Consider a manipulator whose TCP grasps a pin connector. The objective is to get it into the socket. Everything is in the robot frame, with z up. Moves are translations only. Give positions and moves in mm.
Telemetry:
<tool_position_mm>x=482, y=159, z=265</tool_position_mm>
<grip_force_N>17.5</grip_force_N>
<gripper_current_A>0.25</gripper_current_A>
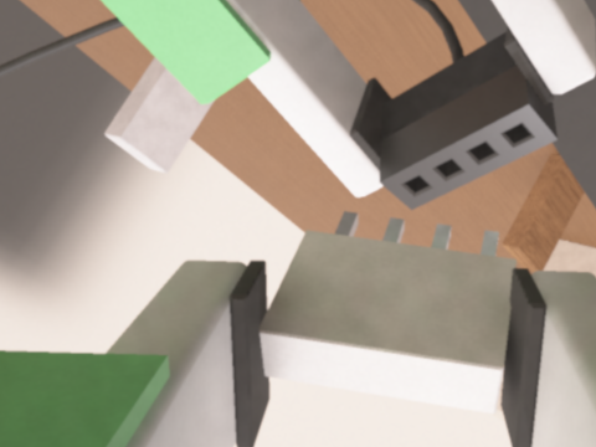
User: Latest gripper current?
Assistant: 0.25 A
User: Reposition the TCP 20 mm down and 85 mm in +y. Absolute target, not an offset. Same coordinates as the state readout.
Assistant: x=482, y=244, z=245
